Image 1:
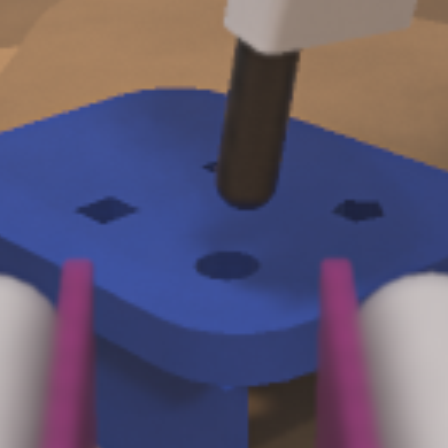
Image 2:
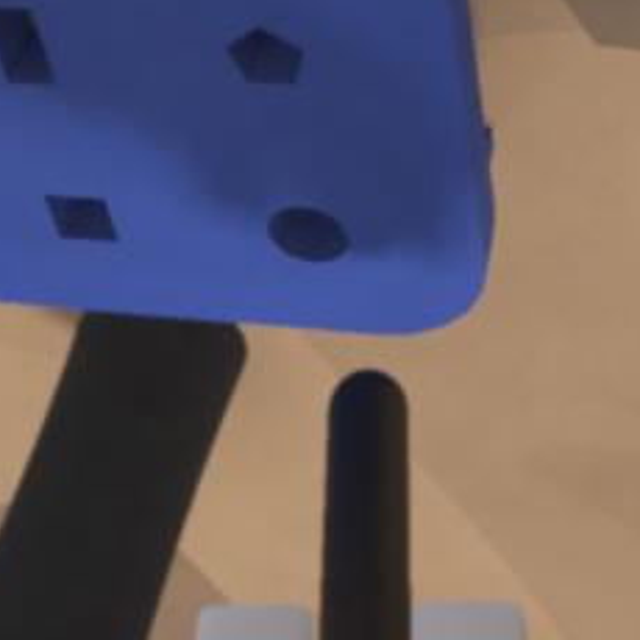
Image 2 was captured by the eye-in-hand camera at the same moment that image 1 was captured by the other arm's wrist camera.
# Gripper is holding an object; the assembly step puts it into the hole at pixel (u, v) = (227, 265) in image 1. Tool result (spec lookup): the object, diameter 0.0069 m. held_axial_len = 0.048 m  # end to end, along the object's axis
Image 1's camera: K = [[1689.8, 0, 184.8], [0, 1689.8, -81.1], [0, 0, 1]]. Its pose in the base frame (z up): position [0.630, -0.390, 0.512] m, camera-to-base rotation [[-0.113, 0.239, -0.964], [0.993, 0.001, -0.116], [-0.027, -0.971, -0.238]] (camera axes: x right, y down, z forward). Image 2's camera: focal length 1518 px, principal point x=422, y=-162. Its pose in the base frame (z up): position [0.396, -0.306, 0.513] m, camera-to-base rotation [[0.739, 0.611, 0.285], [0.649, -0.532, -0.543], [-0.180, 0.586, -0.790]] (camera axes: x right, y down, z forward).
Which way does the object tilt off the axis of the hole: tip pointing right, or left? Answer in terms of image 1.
Left
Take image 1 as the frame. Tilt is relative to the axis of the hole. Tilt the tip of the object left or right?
Right
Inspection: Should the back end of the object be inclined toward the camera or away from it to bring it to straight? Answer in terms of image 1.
The back end should be inclined 7° away from the camera.
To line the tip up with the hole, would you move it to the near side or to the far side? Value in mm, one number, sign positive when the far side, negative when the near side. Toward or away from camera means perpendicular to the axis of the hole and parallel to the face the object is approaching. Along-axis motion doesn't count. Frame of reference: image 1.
8.6
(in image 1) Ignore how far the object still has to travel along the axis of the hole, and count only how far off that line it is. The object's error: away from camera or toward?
Toward the camera.
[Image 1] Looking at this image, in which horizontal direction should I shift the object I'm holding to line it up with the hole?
To the left.
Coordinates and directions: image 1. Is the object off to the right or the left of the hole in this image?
The right
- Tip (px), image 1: x=241, y=205
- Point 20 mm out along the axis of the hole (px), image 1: x=223, y=102
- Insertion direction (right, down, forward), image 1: [0.03, 0.97, 0.24]
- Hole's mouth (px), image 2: x=308, y=235
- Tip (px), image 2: x=368, y=377
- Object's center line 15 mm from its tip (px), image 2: x=366, y=540
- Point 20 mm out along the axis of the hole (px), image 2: x=248, y=430
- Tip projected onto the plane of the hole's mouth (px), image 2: x=394, y=273
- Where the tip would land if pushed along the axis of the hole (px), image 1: x=243, y=298
